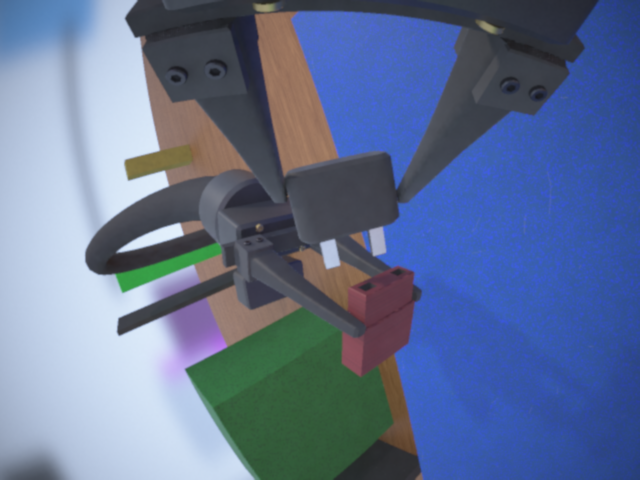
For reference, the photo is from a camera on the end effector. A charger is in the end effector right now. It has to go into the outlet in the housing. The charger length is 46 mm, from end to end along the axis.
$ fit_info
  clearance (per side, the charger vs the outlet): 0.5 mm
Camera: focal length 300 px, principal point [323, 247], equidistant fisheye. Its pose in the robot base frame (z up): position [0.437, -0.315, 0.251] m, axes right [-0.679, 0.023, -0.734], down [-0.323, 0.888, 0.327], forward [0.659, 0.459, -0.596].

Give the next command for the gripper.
Tilt the charger's rear end 10 degrees to the right and 4 degrees further from the camera, pivoting on its tip. Roll it 30 degrees anticlockwise, as seen from its rear end. Move the charger 13.1 mm to the right and 1.4 mm nearer to the camera. Then push it straight in.
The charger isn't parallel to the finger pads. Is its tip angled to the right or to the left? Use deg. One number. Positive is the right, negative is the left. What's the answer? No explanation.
12
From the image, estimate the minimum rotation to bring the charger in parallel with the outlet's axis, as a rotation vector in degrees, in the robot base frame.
[9, 1, -6]
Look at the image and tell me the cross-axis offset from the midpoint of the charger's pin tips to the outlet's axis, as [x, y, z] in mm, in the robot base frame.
[-11.2, -0.3, -7.0]
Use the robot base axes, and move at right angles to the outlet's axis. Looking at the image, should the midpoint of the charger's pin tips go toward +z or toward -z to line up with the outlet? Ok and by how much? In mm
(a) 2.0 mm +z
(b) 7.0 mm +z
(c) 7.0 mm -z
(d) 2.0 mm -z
c
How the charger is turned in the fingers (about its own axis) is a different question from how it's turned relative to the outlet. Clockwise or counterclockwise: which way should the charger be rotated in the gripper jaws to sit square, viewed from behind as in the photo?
Clockwise
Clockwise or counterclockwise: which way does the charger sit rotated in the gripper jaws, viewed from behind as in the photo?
Counterclockwise
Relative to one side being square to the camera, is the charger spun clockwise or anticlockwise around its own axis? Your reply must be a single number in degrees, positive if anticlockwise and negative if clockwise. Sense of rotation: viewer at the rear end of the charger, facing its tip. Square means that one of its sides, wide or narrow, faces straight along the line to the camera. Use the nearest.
11
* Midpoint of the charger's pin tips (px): [356, 259]
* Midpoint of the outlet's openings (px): [383, 278]
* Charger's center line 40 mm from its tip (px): [339, 173]
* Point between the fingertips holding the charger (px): [342, 197]
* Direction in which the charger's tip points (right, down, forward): [0.21, 0.90, 0.38]
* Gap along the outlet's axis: 8.3 mm
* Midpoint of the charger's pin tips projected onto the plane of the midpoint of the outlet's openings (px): [355, 276]
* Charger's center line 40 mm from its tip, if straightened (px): [357, 171]
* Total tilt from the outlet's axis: 11 degrees
